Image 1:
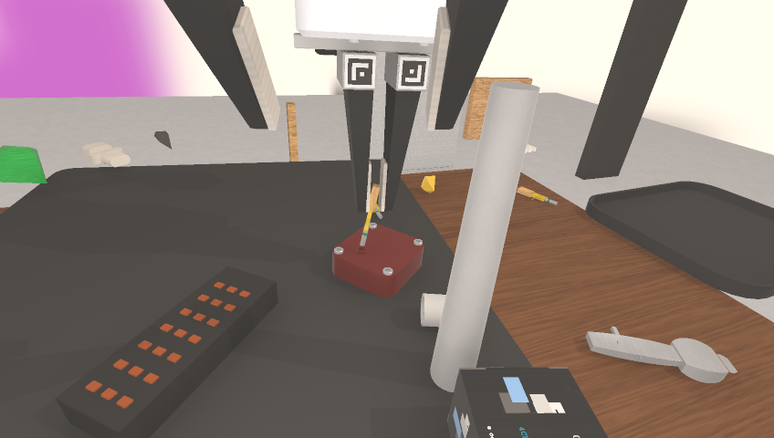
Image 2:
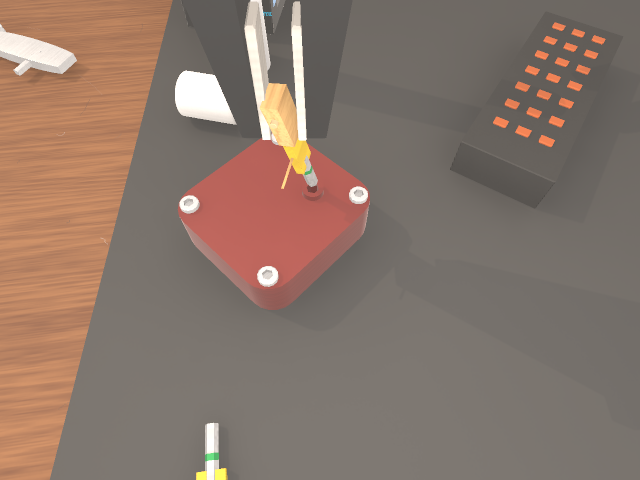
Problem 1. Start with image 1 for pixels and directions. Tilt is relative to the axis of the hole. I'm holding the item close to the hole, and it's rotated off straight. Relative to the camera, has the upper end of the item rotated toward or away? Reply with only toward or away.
away
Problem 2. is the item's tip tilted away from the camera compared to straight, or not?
no
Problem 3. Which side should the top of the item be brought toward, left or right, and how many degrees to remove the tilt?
Left, 11°
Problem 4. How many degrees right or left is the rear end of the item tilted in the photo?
11° right.
